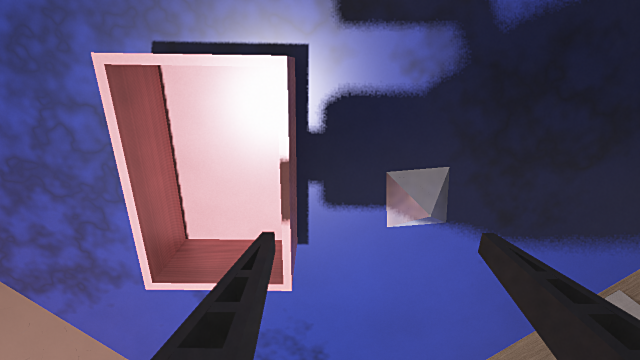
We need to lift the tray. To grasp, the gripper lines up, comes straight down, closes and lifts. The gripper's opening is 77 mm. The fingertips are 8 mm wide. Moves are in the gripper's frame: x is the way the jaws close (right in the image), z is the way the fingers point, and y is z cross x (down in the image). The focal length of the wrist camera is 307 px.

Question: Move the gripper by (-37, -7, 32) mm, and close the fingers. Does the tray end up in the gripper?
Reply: Yes

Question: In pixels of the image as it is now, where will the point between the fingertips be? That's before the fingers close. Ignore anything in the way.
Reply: (286, 190)

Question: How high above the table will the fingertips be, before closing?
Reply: 40 mm

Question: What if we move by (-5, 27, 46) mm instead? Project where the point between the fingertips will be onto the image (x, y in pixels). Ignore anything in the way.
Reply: (350, 237)

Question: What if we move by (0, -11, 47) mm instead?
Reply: (362, 171)
